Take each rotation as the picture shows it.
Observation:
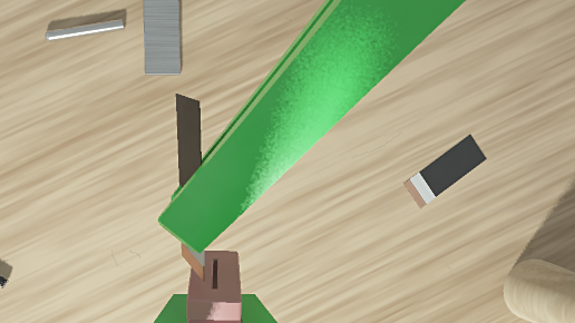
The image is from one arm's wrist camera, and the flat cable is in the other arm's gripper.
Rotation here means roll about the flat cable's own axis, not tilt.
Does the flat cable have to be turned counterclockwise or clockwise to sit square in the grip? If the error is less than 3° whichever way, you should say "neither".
Clockwise
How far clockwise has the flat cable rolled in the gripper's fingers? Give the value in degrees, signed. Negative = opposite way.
-29
